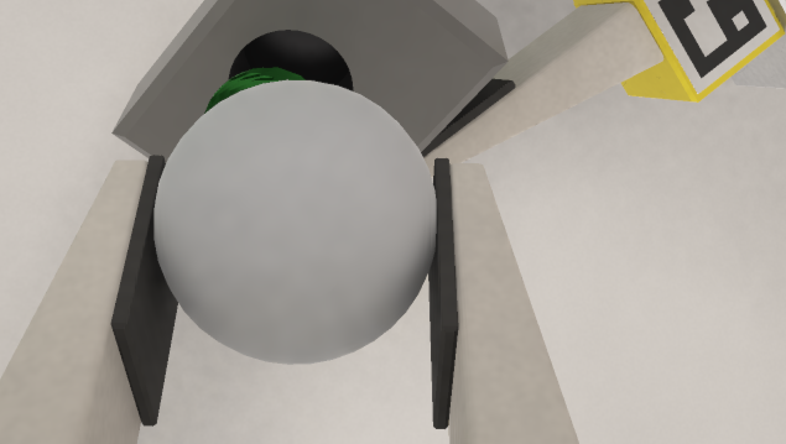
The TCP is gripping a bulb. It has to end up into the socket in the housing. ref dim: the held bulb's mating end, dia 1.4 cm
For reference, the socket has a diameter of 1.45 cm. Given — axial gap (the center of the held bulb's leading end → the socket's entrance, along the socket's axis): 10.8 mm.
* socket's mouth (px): [290, 88]
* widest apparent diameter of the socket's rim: 125 px
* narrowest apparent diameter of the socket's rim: 113 px
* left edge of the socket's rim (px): [229, 74]
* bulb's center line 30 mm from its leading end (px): [299, 226]
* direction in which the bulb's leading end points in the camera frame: [-0.19, -0.27, 0.94]
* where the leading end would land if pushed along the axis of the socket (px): [275, 87]
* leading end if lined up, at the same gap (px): [282, 129]

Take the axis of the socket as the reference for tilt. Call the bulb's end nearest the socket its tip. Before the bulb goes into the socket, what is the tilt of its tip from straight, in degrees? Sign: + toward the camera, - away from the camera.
-13°

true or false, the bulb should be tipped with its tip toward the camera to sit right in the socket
true

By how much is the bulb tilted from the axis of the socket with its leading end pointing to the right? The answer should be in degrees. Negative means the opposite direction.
-9

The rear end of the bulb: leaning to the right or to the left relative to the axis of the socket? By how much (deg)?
right, 9 deg
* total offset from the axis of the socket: 2 mm
